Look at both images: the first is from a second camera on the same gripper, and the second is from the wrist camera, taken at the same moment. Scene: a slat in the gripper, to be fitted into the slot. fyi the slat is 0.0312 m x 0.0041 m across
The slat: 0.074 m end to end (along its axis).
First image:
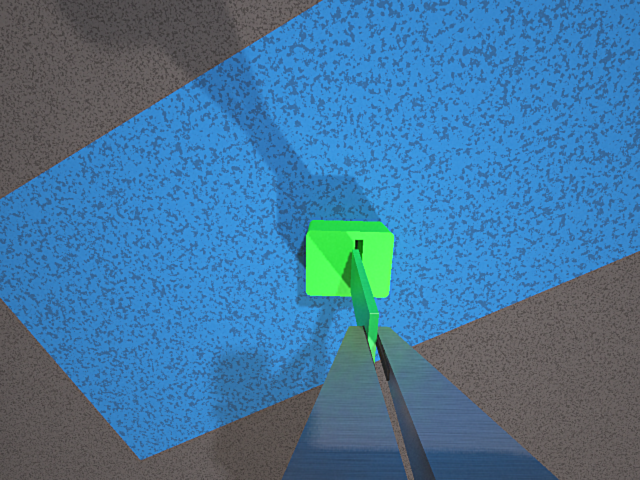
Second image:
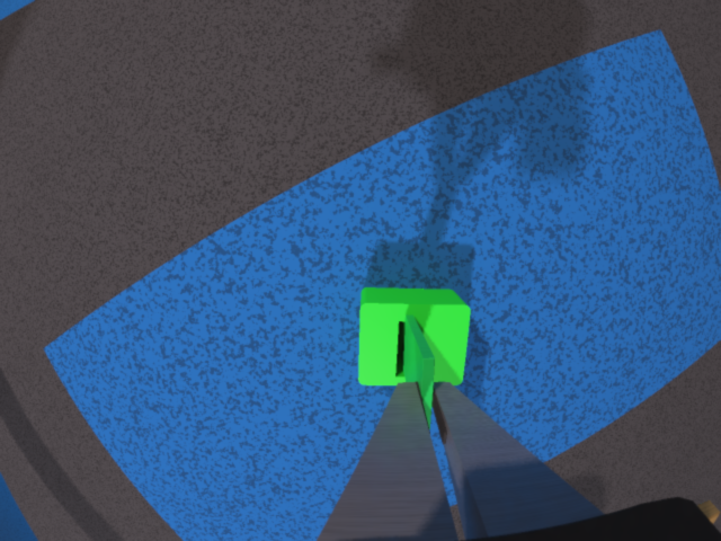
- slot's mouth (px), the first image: (358, 262)
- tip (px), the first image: (354, 270)
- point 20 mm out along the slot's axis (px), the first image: (361, 273)
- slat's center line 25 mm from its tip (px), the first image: (358, 288)
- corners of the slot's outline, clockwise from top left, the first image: (355, 239), (363, 239), (360, 284), (352, 284)
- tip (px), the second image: (408, 343)
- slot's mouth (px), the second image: (402, 350)
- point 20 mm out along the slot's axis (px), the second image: (405, 365)
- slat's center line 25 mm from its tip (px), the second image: (412, 357)
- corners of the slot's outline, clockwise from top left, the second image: (398, 321), (409, 321), (405, 377), (395, 377)
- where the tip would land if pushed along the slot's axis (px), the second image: (407, 341)
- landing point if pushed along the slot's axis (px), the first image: (353, 268)

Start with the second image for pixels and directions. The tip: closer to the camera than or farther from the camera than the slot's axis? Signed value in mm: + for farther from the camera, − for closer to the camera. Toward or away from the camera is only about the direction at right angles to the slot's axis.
-4

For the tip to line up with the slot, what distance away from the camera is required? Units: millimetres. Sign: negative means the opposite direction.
+4

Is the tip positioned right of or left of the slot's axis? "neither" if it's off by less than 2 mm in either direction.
right

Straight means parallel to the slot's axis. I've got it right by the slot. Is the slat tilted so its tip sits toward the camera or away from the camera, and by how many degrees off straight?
Tip away from the camera, 5°

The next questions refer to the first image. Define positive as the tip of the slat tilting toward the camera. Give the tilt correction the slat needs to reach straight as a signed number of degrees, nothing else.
-5

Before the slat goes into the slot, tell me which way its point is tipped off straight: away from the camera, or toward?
Toward
